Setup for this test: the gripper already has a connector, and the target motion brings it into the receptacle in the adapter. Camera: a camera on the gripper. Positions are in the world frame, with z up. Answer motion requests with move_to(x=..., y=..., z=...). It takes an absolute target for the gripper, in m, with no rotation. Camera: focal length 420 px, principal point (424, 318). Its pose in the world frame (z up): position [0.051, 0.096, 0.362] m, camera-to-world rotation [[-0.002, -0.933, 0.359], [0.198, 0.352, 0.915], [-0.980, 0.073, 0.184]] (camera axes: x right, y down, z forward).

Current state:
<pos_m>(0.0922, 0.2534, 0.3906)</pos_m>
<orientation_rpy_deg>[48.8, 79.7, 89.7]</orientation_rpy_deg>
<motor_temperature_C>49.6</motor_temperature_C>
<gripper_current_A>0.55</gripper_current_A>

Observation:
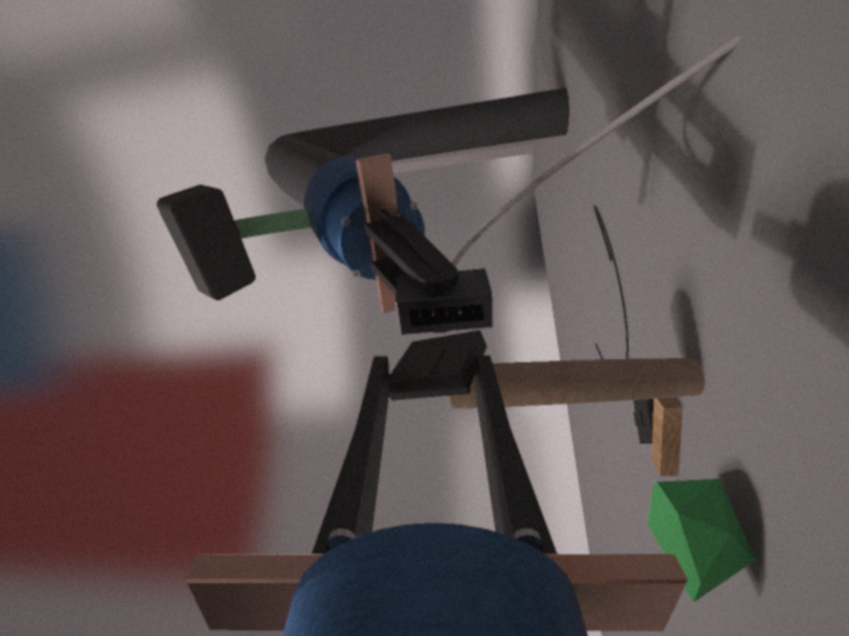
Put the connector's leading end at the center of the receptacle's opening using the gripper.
move_to(x=0.1064, y=0.2569, z=0.3916)

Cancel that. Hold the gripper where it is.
move_to(x=0.0922, y=0.2534, z=0.3906)
